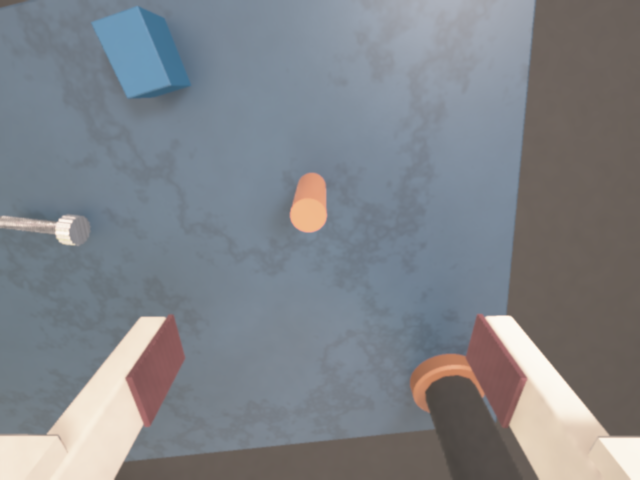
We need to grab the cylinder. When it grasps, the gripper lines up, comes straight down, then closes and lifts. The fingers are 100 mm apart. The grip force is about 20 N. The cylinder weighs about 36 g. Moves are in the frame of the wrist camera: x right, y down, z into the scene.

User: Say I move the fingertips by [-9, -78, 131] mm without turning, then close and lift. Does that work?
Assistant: No

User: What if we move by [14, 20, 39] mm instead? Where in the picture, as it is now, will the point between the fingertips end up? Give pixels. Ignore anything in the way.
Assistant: [353, 353]

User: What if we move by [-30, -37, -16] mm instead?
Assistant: [222, 227]

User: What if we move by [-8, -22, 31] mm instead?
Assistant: [306, 265]

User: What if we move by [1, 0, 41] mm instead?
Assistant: [324, 310]
